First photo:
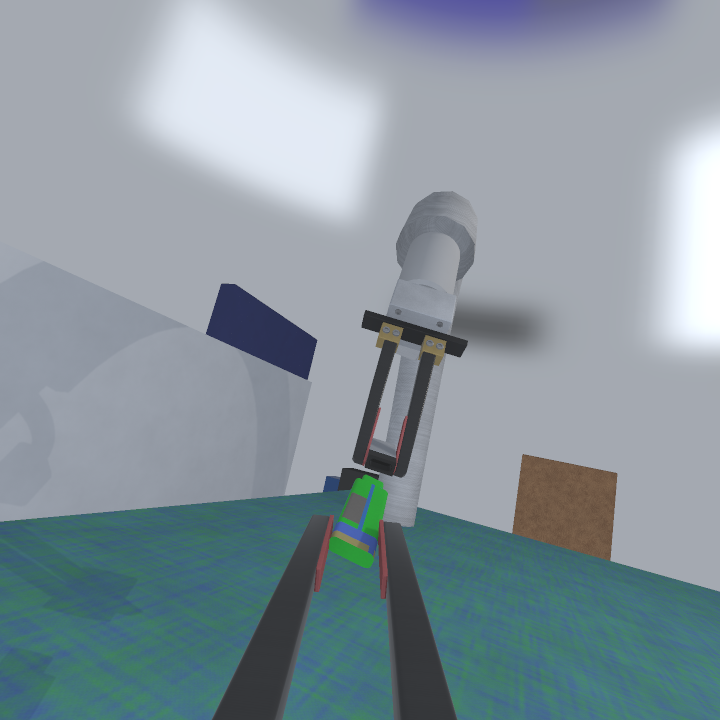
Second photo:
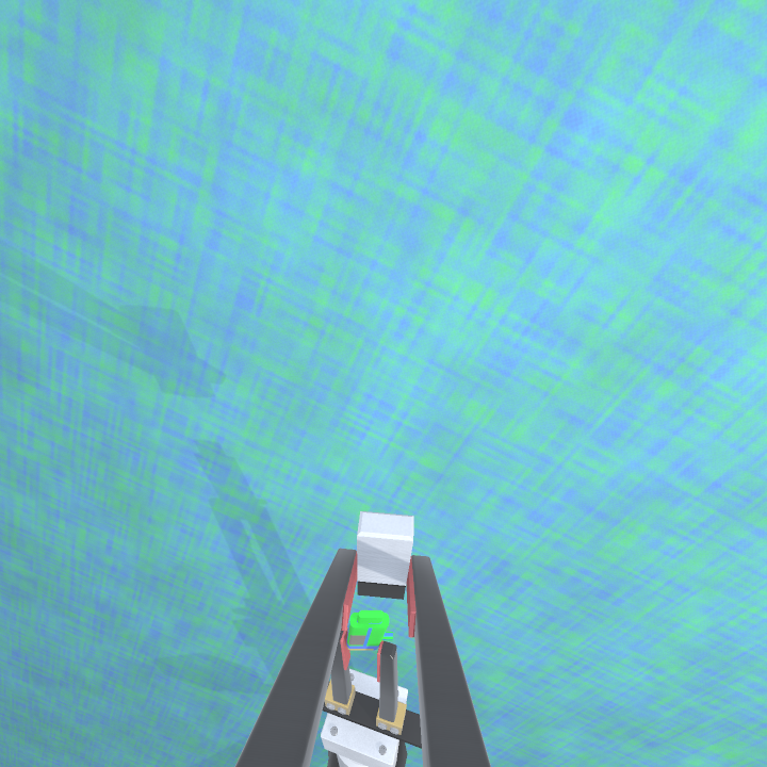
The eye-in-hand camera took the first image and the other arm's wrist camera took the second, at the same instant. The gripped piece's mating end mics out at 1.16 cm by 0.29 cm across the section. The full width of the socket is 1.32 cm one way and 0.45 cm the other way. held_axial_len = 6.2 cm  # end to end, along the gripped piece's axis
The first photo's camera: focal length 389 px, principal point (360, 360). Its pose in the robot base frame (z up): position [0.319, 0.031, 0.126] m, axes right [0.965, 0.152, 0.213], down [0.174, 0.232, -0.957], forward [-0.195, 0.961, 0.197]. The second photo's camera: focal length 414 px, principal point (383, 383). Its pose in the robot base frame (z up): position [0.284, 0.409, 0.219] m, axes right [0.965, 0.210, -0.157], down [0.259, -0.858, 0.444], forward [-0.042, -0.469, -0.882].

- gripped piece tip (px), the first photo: (373, 480)
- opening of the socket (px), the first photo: (380, 465)
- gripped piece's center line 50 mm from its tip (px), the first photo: (356, 534)
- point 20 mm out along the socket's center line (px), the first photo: (379, 476)
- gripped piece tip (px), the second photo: (371, 614)
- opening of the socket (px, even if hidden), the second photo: (381, 586)
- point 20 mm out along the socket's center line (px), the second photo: (379, 606)
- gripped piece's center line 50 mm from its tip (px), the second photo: (364, 638)
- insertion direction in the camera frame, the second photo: [0.04, -0.75, -0.66]
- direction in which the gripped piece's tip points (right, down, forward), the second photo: [0.10, -0.67, -0.74]
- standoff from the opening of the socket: 29 mm
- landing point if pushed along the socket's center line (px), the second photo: (372, 584)
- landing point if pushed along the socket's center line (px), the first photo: (375, 464)
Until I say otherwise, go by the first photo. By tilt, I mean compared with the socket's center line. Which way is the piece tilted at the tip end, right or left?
Right
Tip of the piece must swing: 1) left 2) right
1
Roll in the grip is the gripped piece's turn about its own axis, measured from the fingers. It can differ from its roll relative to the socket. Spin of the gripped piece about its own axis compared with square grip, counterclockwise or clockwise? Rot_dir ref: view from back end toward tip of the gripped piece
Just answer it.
clockwise
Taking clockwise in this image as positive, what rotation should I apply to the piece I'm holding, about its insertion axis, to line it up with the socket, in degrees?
-5.9°
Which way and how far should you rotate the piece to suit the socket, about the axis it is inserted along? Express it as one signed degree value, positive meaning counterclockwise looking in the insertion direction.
+5.9°
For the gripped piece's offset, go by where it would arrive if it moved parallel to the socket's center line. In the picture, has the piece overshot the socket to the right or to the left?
It has overshot to the left.
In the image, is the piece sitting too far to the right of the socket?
No
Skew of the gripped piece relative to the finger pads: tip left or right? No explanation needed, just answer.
right
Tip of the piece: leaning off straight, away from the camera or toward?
Toward
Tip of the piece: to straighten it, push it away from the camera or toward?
Away
